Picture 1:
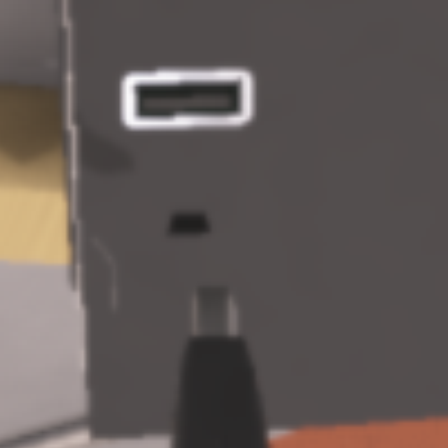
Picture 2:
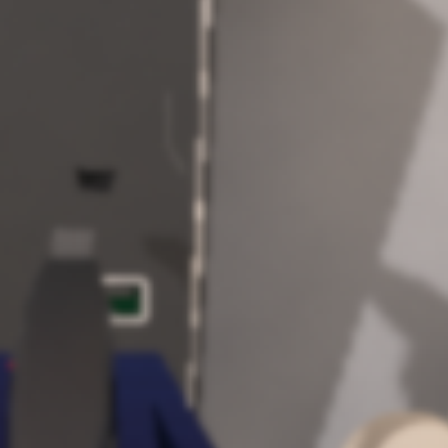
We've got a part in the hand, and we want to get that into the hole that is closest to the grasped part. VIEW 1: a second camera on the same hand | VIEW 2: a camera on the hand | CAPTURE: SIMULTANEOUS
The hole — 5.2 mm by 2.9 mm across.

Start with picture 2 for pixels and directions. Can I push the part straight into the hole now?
Not yet. Swing the part's back end 3° to the left, pivoting on its leading end. Shift the part 1.1 mm to the right and 1.3 mm nearer to the camera. Then guide it straight in.
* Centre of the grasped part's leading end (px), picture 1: (212, 294)
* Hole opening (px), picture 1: (188, 223)
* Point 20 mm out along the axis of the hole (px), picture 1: (203, 325)
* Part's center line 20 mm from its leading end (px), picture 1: (218, 415)
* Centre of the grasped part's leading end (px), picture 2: (73, 238)
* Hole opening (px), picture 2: (95, 180)
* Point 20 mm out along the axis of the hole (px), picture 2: (81, 243)
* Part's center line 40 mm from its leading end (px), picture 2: (60, 413)
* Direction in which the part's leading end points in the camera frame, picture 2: [0.03, -0.20, 0.98]
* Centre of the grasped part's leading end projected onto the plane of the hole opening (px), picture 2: (84, 188)
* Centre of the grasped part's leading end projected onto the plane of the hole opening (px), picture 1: (200, 215)
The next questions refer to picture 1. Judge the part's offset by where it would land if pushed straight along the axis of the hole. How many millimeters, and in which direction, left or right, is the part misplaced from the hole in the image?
1.4 mm, right
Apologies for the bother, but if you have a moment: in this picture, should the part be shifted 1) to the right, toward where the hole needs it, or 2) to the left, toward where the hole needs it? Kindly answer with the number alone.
2
